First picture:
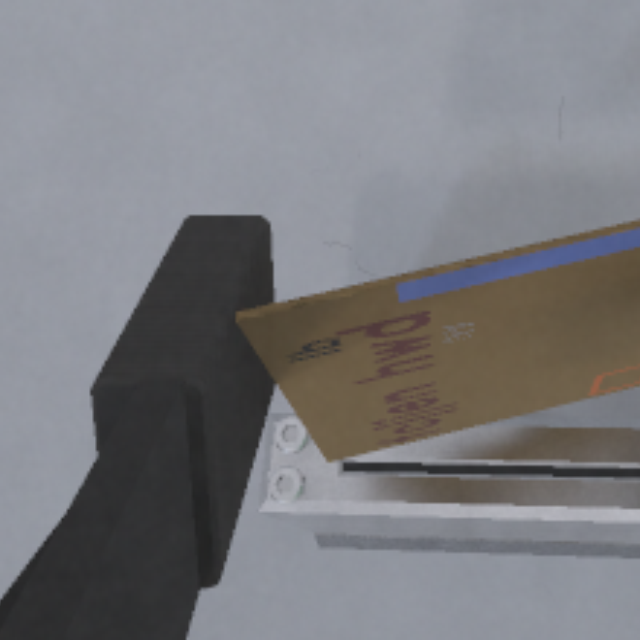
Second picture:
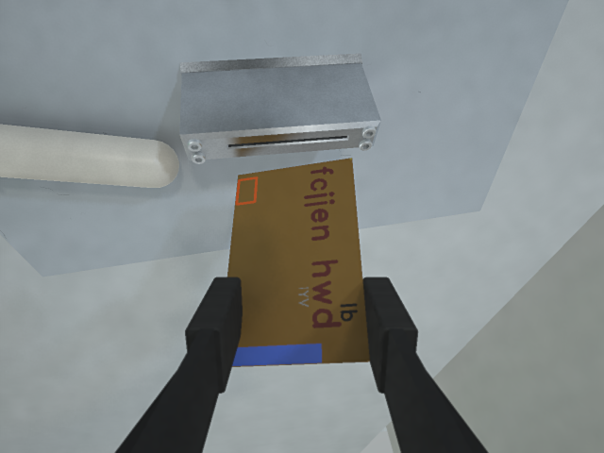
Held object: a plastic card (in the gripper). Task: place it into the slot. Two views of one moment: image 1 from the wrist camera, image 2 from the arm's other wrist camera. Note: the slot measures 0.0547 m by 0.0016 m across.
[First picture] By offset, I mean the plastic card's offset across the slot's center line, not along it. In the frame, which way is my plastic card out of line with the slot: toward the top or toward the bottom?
top
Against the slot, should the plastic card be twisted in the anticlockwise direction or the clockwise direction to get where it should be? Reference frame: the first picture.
clockwise
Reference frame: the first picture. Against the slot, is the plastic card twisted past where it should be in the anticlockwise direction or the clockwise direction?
anticlockwise
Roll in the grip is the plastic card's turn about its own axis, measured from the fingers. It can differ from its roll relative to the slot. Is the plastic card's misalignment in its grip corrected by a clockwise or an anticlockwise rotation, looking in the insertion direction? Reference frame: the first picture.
Clockwise
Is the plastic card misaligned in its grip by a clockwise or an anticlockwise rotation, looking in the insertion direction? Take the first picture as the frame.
Anticlockwise
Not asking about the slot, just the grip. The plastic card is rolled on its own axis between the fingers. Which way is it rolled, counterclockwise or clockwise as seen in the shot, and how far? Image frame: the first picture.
Counterclockwise, 13°
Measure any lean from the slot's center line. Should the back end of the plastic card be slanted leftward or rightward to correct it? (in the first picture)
It should be slanted leftward.
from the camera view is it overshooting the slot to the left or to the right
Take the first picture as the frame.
to the left
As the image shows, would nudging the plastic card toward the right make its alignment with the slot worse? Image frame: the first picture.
No
